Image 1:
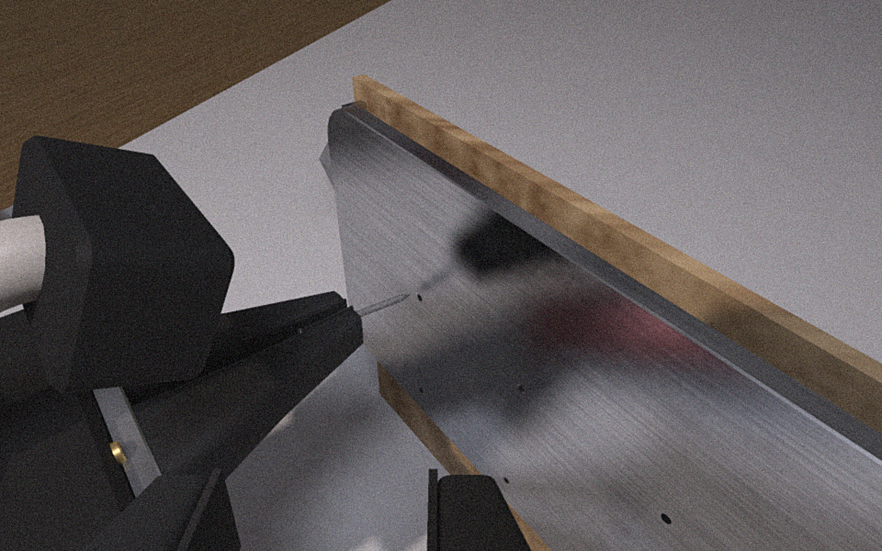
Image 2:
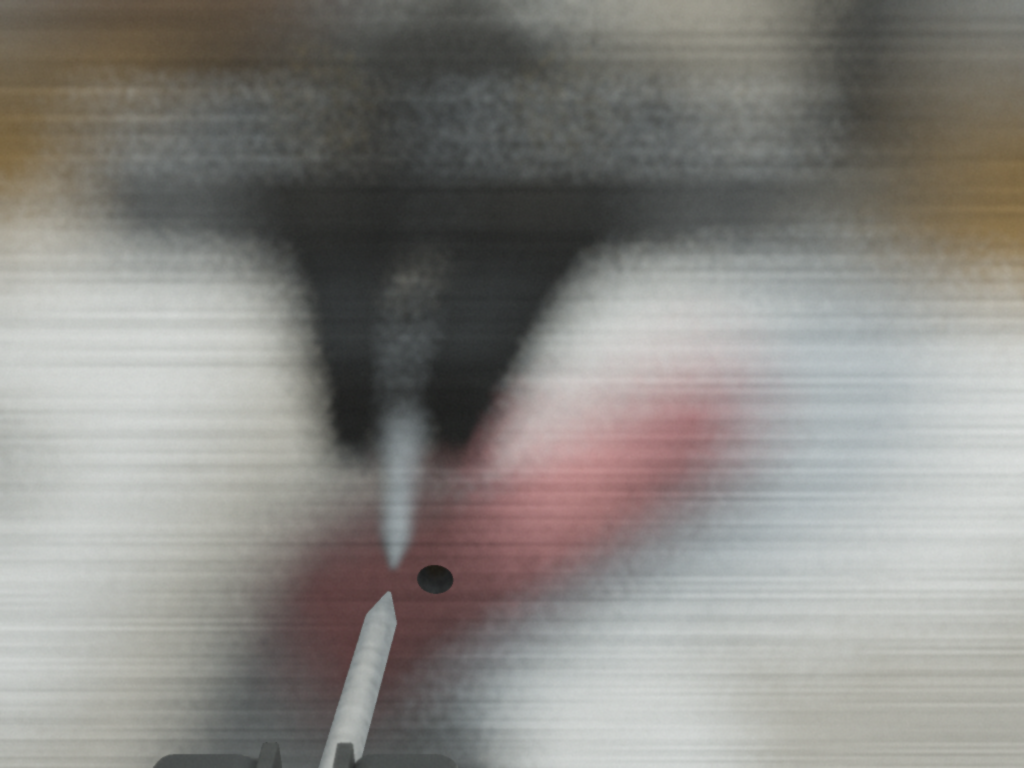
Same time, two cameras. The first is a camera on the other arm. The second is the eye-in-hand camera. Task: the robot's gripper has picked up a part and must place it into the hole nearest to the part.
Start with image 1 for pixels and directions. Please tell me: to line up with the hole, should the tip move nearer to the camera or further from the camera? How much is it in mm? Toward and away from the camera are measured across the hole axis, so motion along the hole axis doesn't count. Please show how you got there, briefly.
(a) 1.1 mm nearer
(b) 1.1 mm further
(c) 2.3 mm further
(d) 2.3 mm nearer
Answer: Image 1: tip at (410, 294), hole at (419, 297)
Image 2: tip at (388, 593), hole at (435, 579)
Let g be the gap along the axis, d the offset away from image 1's camera, and s the offset downward in image 1
s ≈ -2.3 mm
In image 1 it looks 2.2 mm out along the axis: 0.9 g + 0.44 d = 2.2
In image 2 it looks -3.2 mm across the axis (right is positive): -0.58 d + 0.82 s = -3.2
Solving: g = 1.3 mm, d = 2.3 mm
Answer: d
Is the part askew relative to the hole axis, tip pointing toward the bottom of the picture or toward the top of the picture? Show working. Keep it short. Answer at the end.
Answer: Tip at (410, 294)
10 mm back along its center line: (382, 305)
If it were straight, that would be at (383, 307)
The difference has a component of 2.9 px toward the top of the picture
At about 3.32 px/mm, that's 2.9 / 3.32 = 0.9 mm
Its tail end leans asin(0.9 / 10) = 5° that way, so its tip points toward the bottom of the picture
Answer: Down
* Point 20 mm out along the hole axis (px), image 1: (364, 325)
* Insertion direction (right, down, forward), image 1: [0.79, -0.39, 0.48]
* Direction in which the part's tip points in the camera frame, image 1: [0.82, -0.30, 0.49]
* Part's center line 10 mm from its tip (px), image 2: (361, 687)
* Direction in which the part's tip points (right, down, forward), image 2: [0.05, -0.41, 0.91]
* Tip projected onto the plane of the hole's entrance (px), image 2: (390, 581)
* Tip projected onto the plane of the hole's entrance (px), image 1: (413, 292)
